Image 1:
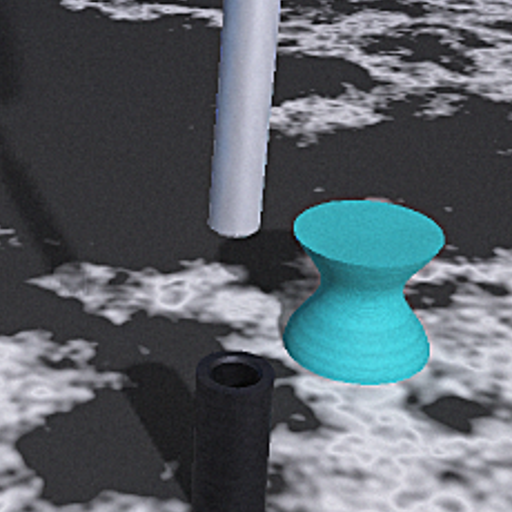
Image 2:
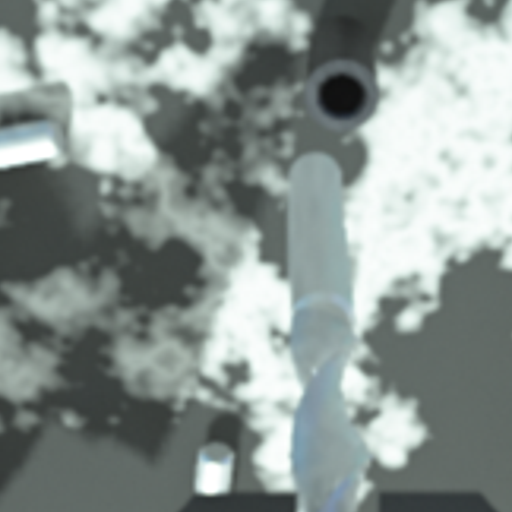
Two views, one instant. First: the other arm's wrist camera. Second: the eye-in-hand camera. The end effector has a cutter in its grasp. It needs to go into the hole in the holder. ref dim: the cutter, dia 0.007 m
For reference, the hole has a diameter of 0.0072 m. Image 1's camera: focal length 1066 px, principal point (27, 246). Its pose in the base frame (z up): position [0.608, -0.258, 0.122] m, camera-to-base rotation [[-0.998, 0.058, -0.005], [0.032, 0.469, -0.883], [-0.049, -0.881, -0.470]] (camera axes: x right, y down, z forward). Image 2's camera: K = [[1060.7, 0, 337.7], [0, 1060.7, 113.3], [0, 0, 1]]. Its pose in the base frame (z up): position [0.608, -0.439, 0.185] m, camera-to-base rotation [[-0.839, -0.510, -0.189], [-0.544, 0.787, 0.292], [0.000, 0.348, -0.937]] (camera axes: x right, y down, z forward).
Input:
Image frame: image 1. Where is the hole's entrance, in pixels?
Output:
(235, 371)
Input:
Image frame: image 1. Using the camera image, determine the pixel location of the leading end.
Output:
(233, 228)
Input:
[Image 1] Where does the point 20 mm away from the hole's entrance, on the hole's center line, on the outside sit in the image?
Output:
(240, 258)
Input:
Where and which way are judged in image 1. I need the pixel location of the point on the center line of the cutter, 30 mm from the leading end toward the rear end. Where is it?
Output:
(251, 15)
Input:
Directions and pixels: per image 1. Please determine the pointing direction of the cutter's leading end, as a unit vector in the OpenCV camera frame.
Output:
[0.01, 0.89, 0.45]
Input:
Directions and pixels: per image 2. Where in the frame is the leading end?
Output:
(315, 174)
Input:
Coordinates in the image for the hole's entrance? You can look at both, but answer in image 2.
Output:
(342, 96)
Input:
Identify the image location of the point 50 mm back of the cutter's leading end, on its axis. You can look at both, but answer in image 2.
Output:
(326, 395)
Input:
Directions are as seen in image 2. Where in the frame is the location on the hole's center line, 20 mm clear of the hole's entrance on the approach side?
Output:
(342, 143)
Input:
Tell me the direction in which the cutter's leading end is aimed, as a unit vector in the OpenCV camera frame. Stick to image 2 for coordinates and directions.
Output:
[-0.04, -0.35, 0.94]
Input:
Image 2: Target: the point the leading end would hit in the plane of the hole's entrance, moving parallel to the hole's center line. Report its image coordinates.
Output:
(318, 107)
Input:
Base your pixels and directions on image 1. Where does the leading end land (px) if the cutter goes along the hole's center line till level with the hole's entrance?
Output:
(226, 386)
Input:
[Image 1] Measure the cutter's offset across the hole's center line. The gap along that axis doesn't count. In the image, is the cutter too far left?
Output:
Yes
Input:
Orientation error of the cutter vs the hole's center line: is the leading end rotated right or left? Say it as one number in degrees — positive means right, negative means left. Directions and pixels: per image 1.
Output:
-1.8
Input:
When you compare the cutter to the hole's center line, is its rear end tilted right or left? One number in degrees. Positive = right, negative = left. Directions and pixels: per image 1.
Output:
1.8
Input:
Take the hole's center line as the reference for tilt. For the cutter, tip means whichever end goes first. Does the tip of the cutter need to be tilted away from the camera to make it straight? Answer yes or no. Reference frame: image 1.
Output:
yes
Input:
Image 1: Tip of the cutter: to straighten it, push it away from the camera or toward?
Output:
Away
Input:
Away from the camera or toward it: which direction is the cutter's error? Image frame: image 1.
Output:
Toward the camera.
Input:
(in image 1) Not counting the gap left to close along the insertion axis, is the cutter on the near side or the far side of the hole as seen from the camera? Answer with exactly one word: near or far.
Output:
near
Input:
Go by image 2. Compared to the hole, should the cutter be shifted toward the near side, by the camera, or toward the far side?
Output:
Toward the near side, 2.0 mm.
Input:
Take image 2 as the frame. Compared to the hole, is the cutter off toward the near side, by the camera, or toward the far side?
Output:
Toward the far side, 2.0 mm.
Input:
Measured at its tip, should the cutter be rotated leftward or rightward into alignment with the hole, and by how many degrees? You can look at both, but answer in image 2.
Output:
Rightward, 2.4°
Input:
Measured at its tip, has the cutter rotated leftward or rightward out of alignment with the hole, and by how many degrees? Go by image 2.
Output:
Leftward, 2.4°
